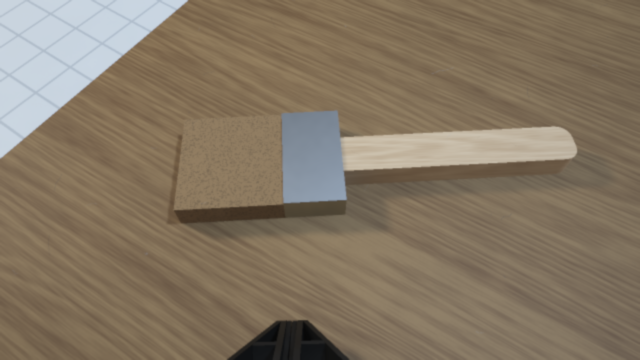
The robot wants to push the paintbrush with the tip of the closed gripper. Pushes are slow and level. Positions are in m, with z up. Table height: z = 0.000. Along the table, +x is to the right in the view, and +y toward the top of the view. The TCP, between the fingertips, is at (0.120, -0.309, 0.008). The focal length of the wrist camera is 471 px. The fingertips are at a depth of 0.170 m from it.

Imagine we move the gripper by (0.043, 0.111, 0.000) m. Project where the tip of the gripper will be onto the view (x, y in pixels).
(387, 101)

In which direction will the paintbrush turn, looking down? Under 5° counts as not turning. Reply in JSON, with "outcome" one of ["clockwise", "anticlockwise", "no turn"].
{"outcome": "anticlockwise"}

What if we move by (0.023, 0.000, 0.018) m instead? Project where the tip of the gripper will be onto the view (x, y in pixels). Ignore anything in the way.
(360, 321)

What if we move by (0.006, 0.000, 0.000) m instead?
(308, 335)
